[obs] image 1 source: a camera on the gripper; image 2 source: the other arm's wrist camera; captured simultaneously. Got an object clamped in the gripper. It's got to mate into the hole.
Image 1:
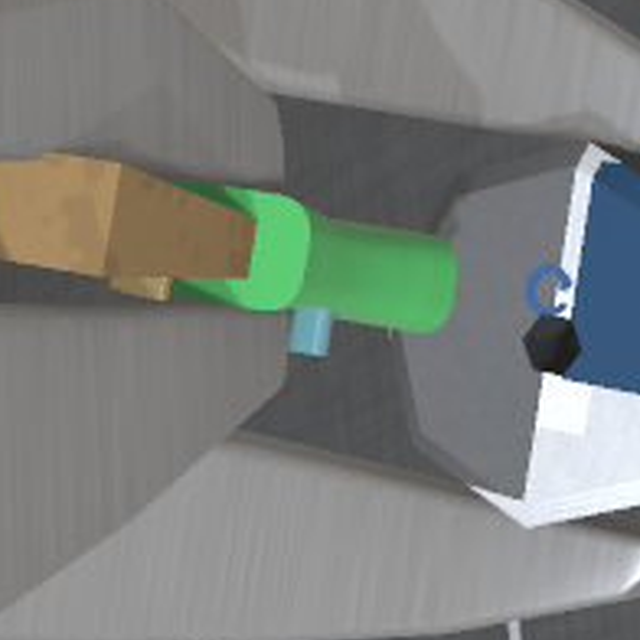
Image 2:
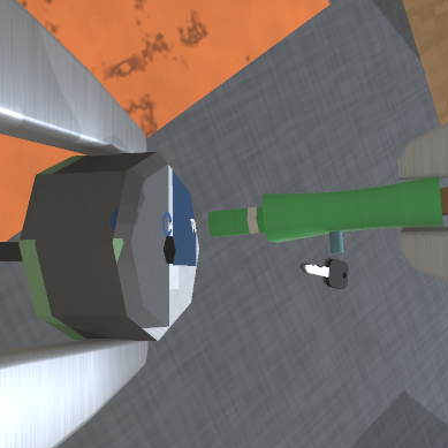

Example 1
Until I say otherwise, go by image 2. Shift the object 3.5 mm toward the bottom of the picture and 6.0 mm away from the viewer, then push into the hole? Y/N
No. Swing the object's back end 4.3 deg toward the bottom of the picture and 5.0 deg toward the viewer, pivoting on its leading end. Then make that move, and guide it straight in.
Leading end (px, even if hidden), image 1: (424, 285)
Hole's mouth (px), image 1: (551, 344)
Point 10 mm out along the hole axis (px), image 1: (492, 347)
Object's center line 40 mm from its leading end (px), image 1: (140, 228)
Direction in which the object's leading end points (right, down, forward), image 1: [0.24, 0.02, 0.97]
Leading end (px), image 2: (211, 224)
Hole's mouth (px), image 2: (169, 249)
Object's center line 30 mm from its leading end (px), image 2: (429, 203)
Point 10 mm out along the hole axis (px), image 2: (232, 248)
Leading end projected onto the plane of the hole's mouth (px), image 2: (152, 226)
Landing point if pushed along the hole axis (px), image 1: (481, 286)

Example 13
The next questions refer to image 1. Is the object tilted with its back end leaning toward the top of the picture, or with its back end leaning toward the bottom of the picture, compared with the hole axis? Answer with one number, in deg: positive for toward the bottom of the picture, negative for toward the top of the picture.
-3.6
